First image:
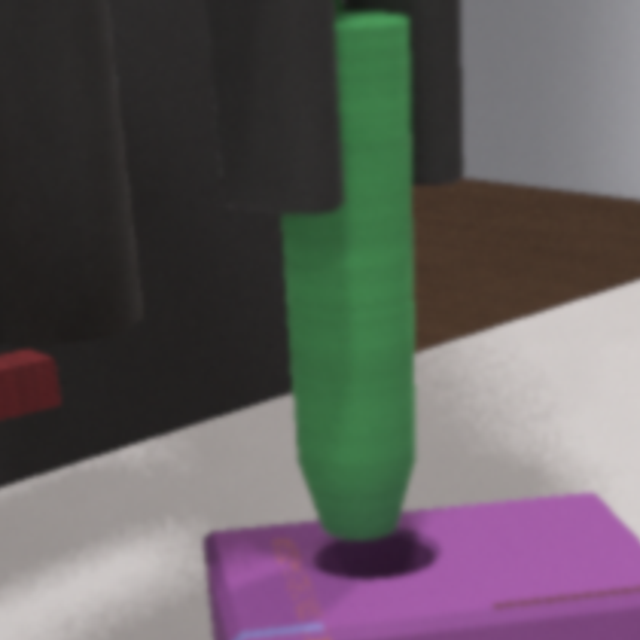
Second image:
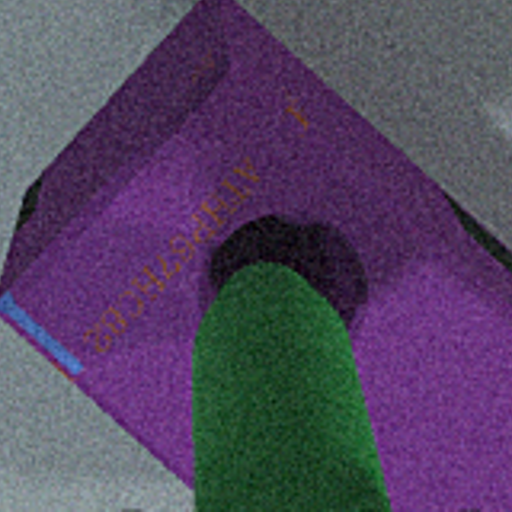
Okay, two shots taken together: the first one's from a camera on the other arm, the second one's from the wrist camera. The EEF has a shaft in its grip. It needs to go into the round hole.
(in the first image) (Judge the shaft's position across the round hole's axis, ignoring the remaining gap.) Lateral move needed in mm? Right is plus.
2 mm
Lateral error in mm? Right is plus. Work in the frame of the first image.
-2 mm
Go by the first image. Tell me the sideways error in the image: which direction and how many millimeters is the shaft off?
Left, 2 mm
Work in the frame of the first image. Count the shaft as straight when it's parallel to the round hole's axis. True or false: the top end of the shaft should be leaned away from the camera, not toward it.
True
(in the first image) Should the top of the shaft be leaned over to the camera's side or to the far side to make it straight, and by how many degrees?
To the far side, 2 degrees.
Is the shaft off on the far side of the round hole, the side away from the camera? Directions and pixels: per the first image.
No
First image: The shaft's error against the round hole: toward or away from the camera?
Toward
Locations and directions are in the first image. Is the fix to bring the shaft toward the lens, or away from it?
Away from the lens, 2 mm.
